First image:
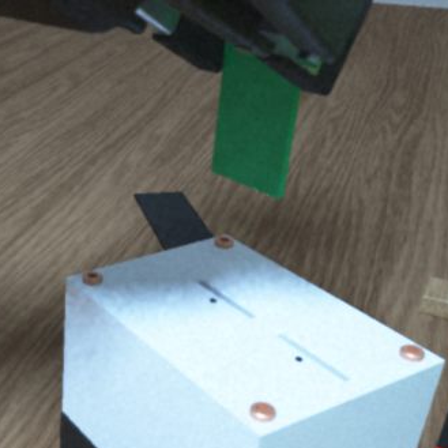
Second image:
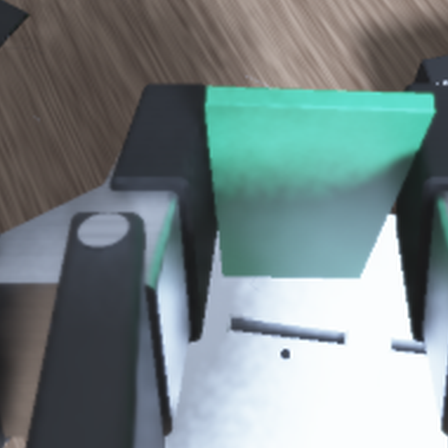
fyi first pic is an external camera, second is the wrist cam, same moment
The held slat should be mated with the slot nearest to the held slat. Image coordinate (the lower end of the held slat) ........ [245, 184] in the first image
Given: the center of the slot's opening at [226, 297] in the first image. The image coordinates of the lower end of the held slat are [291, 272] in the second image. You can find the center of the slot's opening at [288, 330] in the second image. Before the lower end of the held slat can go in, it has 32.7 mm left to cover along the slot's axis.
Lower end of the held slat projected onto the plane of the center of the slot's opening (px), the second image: [284, 318]
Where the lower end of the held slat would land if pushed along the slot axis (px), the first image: [229, 293]
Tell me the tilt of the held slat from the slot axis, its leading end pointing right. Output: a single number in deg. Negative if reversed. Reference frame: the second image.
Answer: 0.1
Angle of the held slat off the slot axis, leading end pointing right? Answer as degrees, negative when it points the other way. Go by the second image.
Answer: 0.1
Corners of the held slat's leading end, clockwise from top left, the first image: [210, 171], [216, 169], [283, 197], [277, 199]
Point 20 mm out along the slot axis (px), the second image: [293, 305]
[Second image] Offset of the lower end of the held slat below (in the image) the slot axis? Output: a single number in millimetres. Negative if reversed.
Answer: -2
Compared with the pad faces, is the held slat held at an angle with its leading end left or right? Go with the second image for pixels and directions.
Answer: Left
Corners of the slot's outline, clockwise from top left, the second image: [231, 316], [346, 331], [345, 344], [229, 329]
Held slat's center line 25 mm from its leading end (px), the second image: [299, 223]
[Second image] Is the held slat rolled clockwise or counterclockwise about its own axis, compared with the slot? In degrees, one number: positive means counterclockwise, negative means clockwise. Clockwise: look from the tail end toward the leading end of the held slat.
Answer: 5.7
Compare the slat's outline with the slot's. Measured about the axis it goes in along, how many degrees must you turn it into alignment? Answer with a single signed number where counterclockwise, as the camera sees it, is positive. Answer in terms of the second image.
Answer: -5.7 degrees
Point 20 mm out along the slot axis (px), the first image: [235, 232]
